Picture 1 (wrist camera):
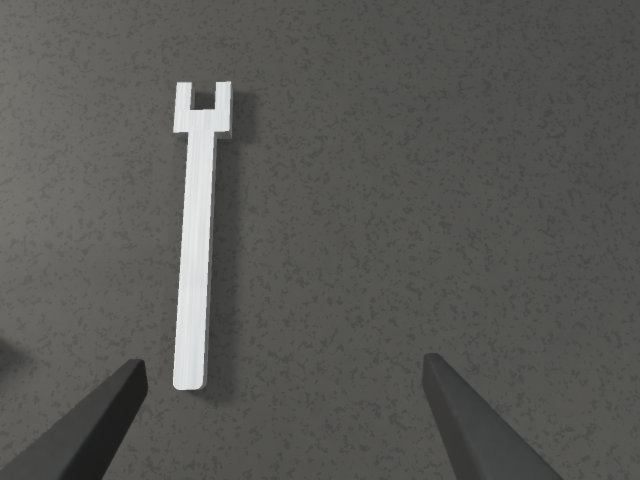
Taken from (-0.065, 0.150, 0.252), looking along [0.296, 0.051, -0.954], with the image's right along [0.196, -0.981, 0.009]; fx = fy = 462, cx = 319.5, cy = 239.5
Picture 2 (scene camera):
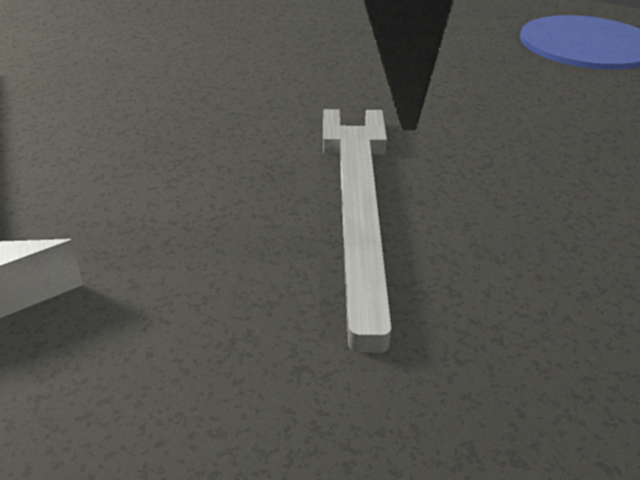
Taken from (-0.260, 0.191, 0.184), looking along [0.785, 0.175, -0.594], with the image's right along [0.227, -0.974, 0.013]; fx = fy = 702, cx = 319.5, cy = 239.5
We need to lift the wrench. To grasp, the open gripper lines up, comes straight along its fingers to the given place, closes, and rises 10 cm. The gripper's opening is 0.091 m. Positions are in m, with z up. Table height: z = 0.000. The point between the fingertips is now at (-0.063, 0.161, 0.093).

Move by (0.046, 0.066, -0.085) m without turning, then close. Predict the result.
It's held firmly, and lifts cleanly.

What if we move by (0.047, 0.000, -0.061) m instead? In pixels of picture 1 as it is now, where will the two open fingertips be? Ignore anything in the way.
(221, 278) and (408, 275)

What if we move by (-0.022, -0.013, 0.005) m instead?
(160, 459) and (460, 452)

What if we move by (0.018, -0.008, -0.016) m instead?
(197, 330) and (441, 326)

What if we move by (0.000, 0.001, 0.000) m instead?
(142, 373) and (418, 368)
